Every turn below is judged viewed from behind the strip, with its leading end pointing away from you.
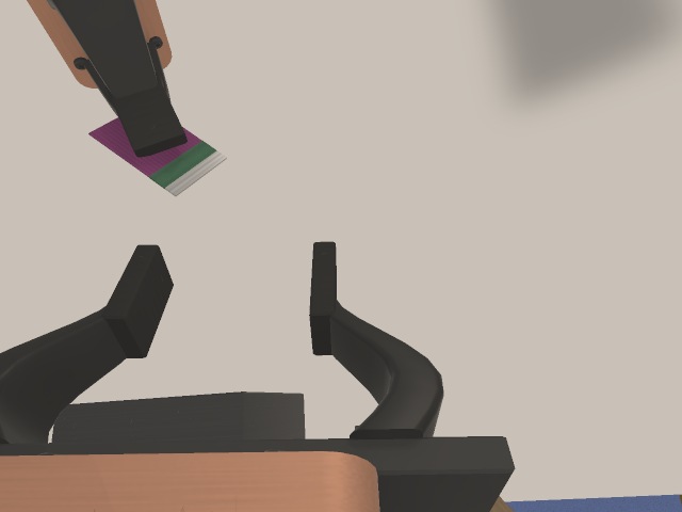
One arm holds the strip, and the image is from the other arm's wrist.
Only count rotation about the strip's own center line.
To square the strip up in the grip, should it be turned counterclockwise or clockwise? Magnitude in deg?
clockwise, 18°

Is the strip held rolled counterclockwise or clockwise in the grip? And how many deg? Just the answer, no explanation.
counterclockwise, 18°
